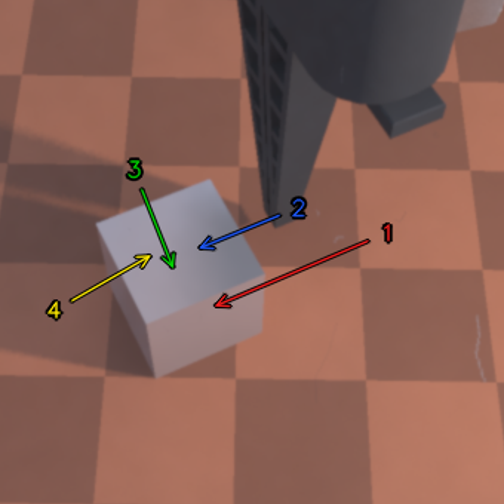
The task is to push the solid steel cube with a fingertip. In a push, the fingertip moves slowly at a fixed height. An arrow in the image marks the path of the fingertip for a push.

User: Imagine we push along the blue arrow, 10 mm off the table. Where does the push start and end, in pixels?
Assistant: From [279, 215] to [200, 247]

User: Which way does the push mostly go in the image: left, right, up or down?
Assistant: left

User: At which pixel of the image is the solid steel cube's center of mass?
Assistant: [182, 280]

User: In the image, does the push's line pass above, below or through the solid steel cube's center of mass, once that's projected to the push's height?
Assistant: Above it

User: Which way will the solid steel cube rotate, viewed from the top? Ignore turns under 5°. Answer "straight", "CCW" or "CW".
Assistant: CCW
